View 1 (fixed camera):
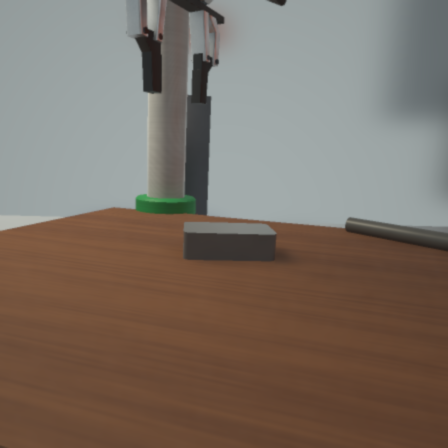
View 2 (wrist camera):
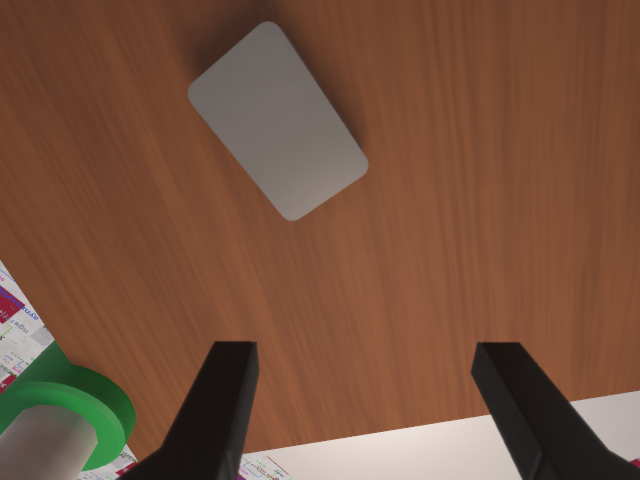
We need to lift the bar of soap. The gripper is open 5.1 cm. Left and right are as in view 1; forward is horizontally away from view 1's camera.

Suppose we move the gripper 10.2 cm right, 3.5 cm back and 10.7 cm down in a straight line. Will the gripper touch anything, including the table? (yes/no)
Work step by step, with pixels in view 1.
Path of the gripper's tip: [177, 98] to [300, 242]
Height above the table: 12.9 cm to 2.1 cm
Nothing is in the way.
Answer: no
